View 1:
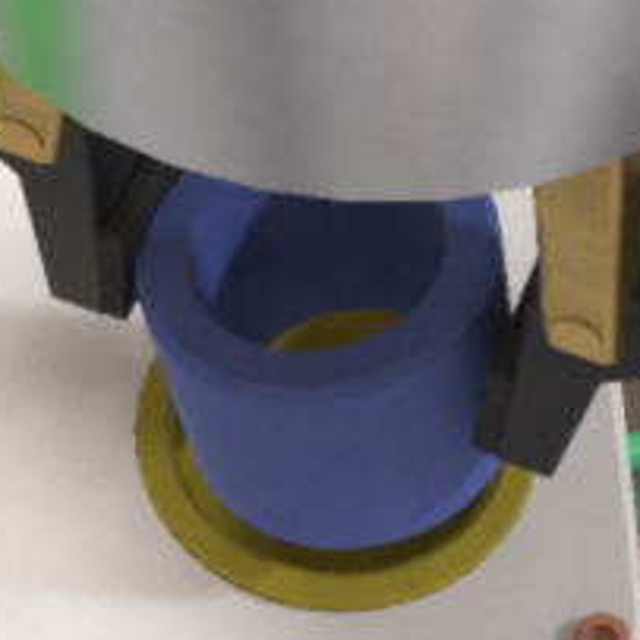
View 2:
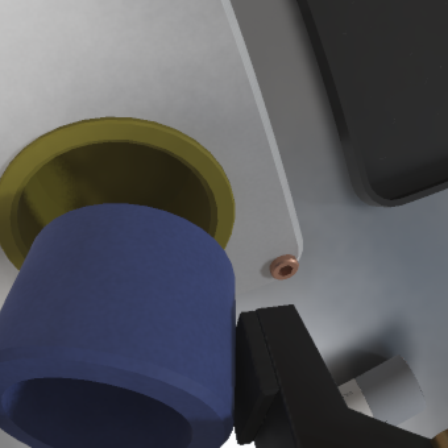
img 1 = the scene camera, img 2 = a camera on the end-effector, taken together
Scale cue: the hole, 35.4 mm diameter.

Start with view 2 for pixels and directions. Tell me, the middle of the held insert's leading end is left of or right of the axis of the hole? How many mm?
right, 2.3 mm
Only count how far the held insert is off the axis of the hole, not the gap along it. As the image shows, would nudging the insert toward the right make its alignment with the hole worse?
Yes
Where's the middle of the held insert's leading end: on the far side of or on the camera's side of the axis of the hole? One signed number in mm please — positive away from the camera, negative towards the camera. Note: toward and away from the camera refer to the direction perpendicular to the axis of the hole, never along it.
3.3
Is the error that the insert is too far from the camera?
Yes
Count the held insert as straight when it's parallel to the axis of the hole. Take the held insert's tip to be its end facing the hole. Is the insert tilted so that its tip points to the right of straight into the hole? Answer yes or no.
yes
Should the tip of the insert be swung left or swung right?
It should be swung left.
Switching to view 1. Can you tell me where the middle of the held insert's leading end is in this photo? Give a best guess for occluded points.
x=354, y=404
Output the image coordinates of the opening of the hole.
x=339, y=424
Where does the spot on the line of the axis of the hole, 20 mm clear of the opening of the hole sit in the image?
x=347, y=325
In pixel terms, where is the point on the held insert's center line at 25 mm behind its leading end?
x=319, y=258
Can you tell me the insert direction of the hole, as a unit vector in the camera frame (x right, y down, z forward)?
[-0.09, 0.51, 0.85]
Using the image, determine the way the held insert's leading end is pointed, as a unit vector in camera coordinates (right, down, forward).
[0.10, 0.56, 0.83]
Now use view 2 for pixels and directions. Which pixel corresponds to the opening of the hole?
x=114, y=229
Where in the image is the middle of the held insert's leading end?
x=129, y=284
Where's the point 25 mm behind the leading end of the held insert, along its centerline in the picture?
x=98, y=413
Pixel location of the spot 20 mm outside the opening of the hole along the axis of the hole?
x=115, y=313
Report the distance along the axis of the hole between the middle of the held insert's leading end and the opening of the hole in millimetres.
10.8 mm
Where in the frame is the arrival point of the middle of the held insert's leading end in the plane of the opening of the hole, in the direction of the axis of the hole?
x=127, y=242
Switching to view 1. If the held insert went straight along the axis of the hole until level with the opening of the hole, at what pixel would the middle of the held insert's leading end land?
x=349, y=455
